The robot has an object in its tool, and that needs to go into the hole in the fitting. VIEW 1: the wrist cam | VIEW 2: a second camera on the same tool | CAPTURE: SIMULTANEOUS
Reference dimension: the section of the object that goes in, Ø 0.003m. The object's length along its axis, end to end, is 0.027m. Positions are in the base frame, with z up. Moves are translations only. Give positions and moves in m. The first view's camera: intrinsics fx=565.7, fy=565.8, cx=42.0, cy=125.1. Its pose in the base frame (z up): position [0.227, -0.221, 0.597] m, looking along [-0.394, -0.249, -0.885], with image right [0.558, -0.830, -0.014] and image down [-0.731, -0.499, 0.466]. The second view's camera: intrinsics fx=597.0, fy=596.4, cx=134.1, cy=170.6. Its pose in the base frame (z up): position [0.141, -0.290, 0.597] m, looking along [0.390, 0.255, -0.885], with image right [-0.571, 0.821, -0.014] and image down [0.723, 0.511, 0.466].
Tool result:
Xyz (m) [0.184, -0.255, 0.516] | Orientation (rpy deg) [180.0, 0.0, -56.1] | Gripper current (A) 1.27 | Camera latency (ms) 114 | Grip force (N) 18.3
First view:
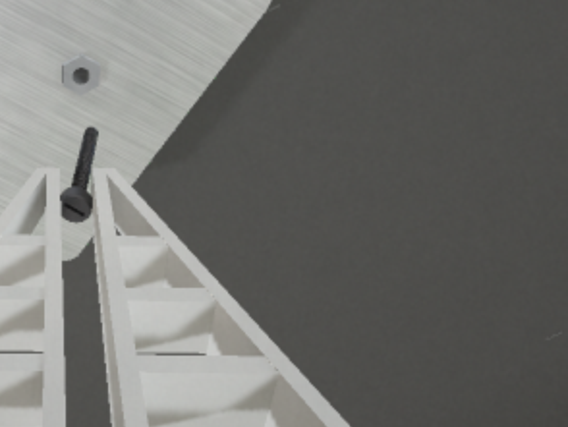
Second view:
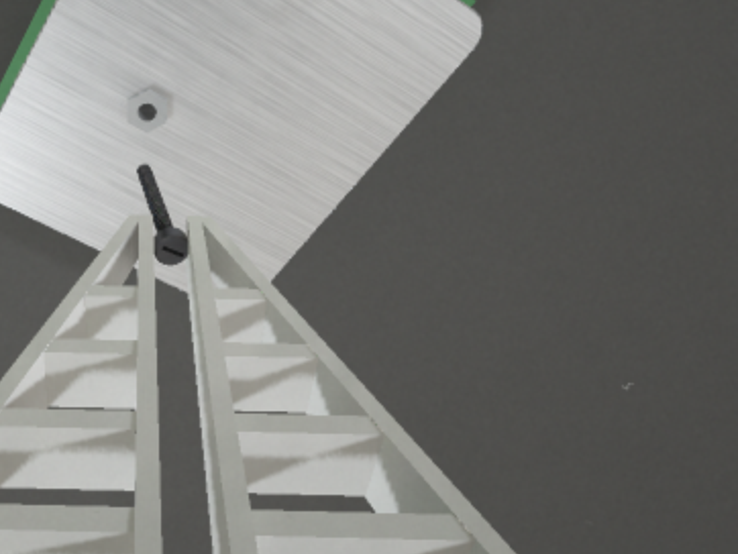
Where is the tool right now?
[0.184, -0.255, 0.516]
